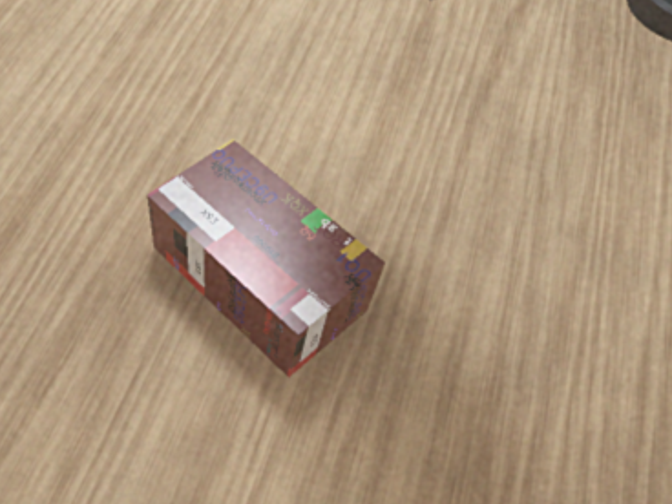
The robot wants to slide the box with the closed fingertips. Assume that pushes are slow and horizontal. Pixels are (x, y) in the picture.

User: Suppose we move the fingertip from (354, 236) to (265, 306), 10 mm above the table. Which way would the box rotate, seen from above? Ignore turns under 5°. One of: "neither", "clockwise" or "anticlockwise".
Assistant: clockwise
